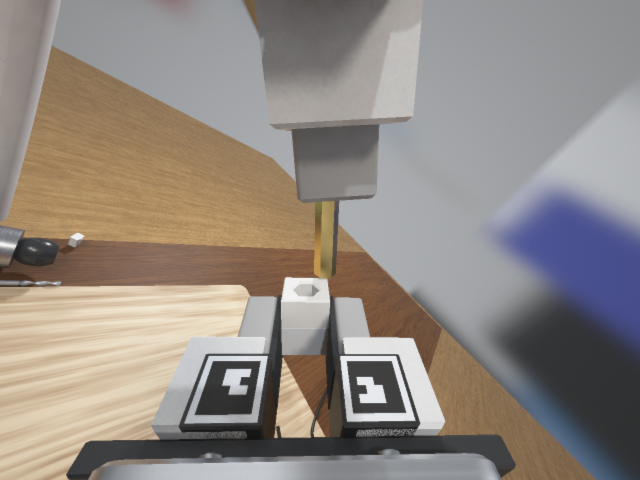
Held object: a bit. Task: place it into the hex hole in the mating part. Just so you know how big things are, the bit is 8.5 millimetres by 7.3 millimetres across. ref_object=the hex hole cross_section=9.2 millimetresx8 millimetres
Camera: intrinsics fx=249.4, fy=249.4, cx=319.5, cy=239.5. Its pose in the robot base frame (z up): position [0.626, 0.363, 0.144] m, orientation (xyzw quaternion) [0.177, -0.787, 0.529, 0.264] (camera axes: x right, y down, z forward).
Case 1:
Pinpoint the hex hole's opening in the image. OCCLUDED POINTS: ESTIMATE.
[305, 288]

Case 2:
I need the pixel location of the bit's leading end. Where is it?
[324, 274]

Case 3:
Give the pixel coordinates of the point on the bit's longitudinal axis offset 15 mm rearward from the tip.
[326, 237]

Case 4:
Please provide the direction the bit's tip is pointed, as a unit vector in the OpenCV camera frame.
[-0.02, 0.95, 0.31]

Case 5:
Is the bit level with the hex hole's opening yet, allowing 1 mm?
yes

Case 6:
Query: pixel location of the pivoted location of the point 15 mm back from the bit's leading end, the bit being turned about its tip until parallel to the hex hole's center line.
[327, 239]

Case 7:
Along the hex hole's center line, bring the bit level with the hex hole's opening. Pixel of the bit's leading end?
[324, 275]

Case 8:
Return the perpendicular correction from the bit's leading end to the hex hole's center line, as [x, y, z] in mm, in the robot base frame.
[5.6, 9.0, -4.0]

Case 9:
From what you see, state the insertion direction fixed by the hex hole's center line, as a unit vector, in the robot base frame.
[-0.57, -0.01, -0.82]

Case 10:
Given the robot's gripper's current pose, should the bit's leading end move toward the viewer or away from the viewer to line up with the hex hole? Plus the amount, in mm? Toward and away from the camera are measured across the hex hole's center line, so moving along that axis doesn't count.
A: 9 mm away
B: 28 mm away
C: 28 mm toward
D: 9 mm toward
D

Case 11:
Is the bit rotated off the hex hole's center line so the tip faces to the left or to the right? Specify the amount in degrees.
1° right

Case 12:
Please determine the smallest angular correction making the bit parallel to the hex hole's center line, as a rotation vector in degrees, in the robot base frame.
[-4, -1, 3]

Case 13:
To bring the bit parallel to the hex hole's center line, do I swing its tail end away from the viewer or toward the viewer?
toward

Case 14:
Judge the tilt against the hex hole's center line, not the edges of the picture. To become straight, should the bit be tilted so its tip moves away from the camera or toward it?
It should be tilted so its tip moves away from the camera.

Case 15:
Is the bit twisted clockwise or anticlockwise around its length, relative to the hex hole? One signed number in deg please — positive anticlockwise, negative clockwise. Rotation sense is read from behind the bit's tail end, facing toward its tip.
1
